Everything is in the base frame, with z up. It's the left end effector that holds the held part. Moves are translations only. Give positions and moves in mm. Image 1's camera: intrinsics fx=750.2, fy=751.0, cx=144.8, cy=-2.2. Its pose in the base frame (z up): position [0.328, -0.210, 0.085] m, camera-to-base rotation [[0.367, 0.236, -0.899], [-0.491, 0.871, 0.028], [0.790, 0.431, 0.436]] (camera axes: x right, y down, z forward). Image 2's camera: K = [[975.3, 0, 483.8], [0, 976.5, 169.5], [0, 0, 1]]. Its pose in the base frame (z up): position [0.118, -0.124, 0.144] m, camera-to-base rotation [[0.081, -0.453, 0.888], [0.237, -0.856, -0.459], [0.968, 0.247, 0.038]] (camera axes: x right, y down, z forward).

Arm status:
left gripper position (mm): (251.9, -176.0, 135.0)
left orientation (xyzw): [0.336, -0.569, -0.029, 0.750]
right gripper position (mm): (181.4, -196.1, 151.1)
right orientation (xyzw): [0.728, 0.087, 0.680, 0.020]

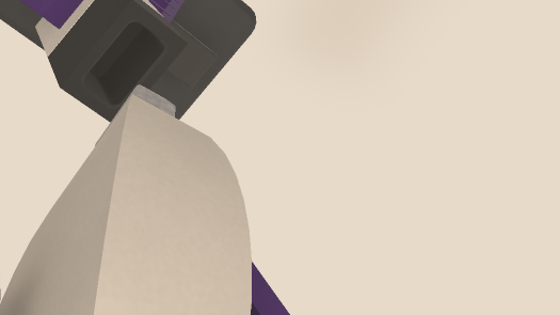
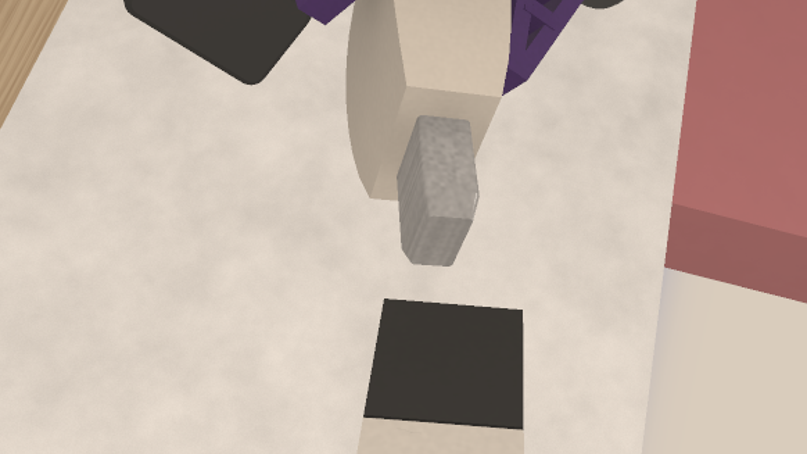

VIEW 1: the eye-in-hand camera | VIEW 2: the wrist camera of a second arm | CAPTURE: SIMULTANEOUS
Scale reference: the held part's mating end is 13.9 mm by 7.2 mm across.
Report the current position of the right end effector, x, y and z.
(181.4, -196.1, 151.1)
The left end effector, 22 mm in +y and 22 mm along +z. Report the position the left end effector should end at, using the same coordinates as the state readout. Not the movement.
(251.9, -154.0, 157.0)
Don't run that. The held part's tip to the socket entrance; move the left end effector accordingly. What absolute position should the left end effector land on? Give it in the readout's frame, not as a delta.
(231.4, -179.9, 139.1)
